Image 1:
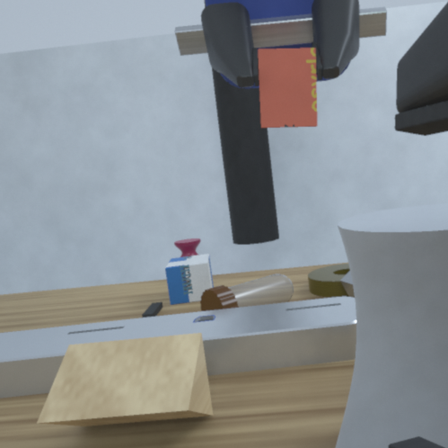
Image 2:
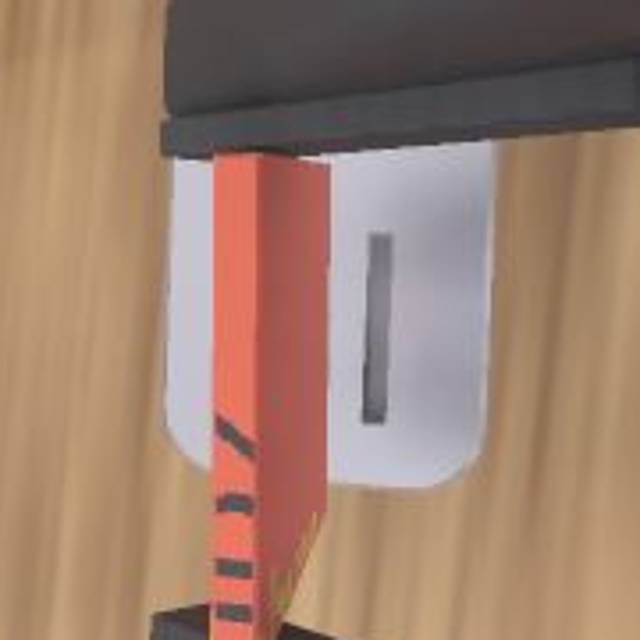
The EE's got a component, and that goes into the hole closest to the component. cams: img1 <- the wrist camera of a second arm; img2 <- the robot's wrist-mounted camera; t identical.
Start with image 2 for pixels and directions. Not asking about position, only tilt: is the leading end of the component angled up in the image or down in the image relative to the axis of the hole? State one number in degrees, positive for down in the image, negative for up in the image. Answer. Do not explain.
-4.3

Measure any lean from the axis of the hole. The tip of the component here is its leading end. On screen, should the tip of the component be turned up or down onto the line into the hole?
down

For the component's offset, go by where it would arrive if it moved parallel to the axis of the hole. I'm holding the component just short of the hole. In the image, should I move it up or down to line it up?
down

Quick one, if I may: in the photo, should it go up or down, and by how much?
Down, 2.2 mm

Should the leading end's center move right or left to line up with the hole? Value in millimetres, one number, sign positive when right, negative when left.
-0.2

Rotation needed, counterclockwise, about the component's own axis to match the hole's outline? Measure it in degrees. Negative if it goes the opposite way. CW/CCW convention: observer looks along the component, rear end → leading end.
-1.0
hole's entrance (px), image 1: (313, 306)
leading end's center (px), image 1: (289, 127)
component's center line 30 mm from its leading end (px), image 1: (287, 53)
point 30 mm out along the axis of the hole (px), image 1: (306, 241)
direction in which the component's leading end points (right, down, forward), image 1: [0.03, 0.99, 0.16]
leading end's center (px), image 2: (313, 339)
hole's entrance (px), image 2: (377, 329)
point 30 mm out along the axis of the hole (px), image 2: (361, 339)
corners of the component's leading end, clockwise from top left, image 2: (299, 164), (331, 164), (326, 511), (295, 509)
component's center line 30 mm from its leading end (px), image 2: (242, 417)
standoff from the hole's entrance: 80.0 mm
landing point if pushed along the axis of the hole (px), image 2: (378, 312)
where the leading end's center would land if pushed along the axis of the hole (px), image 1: (308, 307)
